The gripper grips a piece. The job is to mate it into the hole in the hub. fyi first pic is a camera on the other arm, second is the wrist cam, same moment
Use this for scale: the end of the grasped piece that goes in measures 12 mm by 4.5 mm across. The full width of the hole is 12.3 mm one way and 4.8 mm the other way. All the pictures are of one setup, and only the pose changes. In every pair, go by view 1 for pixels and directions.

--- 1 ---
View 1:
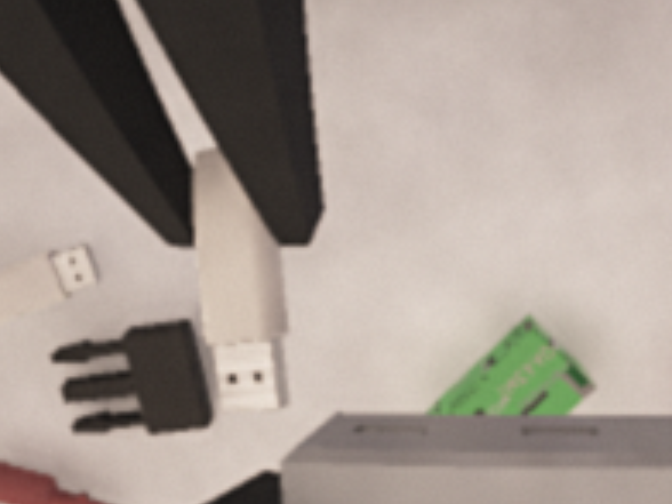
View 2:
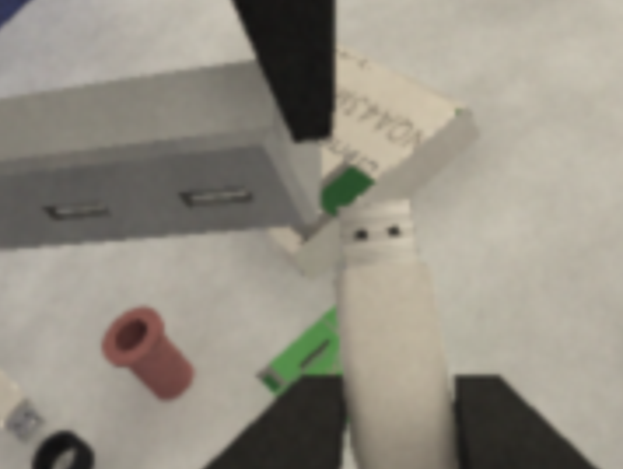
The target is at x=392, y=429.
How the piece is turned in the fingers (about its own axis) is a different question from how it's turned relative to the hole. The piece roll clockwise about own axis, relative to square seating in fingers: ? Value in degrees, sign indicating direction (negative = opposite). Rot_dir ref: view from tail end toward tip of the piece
0

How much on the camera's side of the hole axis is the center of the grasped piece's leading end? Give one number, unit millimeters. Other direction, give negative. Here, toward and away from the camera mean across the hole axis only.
-13.4

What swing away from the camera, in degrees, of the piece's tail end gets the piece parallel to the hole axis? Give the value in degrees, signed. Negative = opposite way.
-7

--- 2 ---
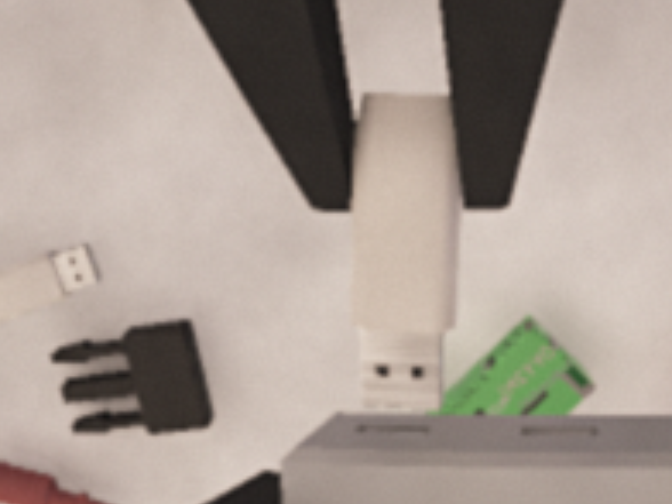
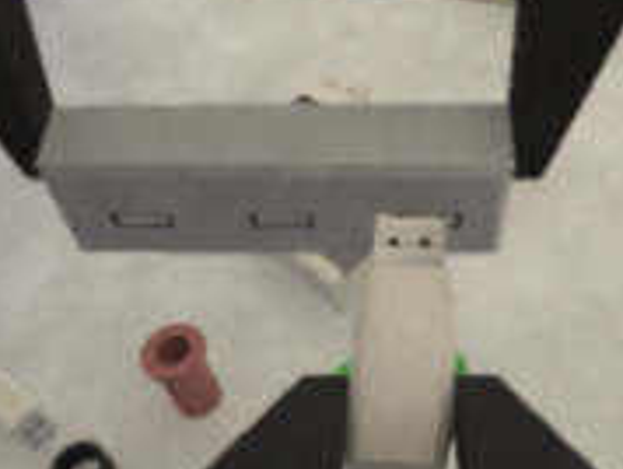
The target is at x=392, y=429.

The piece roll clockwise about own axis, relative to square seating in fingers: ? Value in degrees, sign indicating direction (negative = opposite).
0

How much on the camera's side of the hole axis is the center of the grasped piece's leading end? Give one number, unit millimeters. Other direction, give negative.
8.6

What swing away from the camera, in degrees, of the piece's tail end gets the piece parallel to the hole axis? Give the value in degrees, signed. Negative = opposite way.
5

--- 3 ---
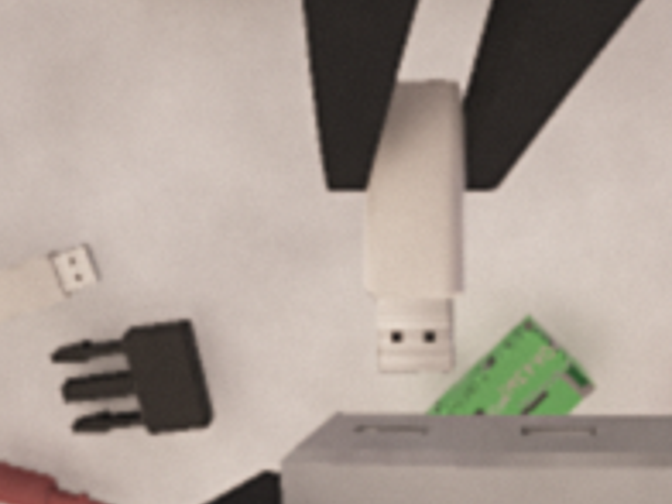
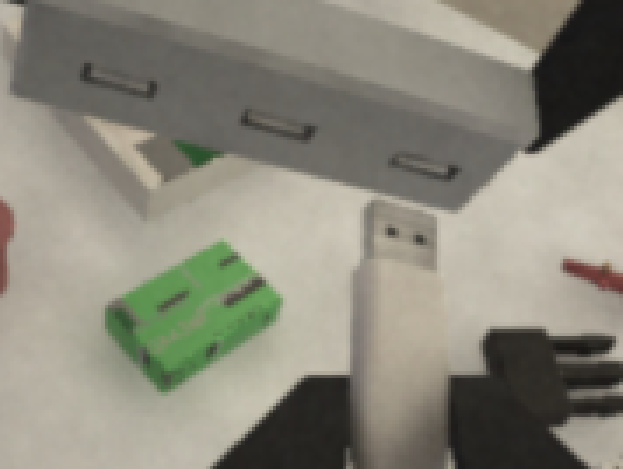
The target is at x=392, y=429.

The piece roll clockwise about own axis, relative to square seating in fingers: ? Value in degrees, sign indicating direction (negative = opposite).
29

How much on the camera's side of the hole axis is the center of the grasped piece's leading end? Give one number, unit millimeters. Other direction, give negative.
-0.7

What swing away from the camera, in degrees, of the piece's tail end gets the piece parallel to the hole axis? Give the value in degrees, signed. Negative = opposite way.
0

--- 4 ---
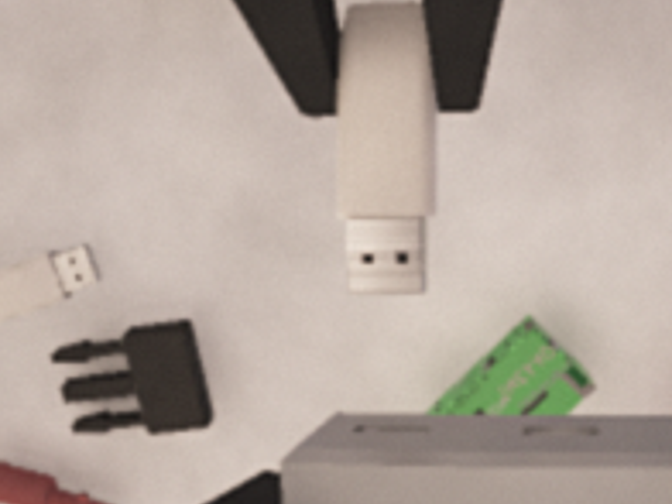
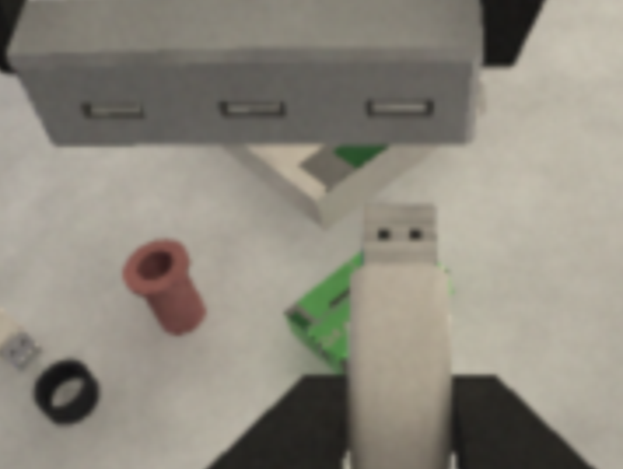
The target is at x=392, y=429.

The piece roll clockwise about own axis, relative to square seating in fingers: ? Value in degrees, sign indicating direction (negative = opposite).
0

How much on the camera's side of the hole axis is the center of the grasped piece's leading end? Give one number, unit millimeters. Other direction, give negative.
0.0

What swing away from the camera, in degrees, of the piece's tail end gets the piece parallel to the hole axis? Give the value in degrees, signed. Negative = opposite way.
0

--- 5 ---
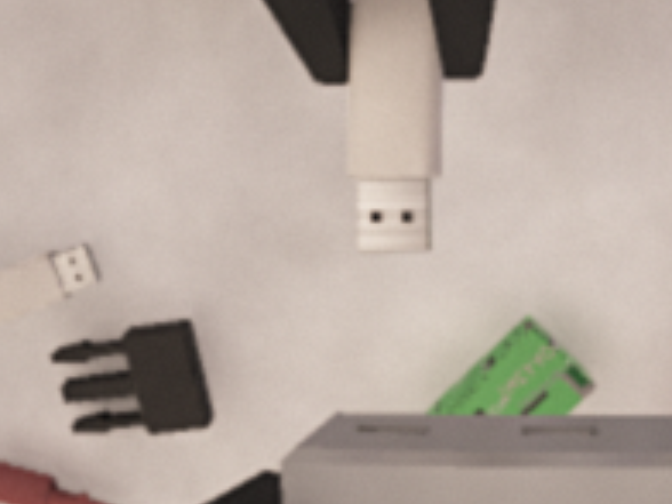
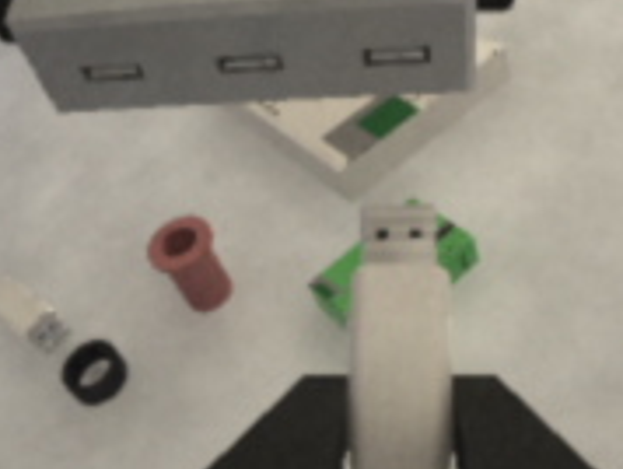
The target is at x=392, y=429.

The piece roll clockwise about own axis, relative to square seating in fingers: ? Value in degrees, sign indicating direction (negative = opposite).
-2

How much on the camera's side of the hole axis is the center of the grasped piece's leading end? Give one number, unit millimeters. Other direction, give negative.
-6.2

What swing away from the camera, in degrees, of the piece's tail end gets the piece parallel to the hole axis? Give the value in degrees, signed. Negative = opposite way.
-1
